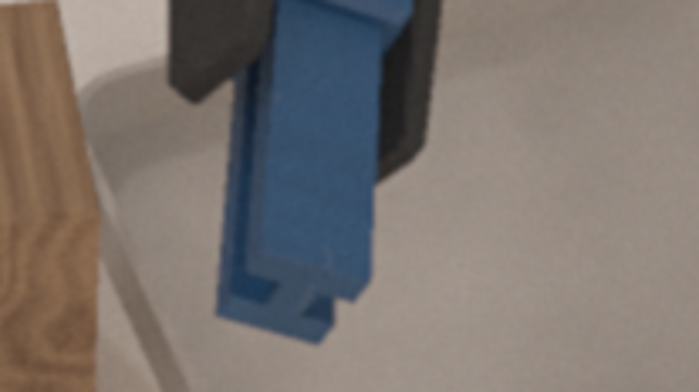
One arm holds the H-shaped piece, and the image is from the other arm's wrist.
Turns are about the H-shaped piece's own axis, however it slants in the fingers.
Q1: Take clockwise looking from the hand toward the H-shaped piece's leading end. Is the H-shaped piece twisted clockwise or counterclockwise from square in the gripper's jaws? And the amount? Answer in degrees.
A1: clockwise, 19 degrees

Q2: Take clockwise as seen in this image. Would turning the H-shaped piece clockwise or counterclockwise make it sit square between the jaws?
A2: clockwise

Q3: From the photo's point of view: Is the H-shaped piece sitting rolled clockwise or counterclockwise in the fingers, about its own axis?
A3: counterclockwise

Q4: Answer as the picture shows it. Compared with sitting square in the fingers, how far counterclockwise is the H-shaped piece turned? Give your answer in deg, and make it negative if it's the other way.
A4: 19
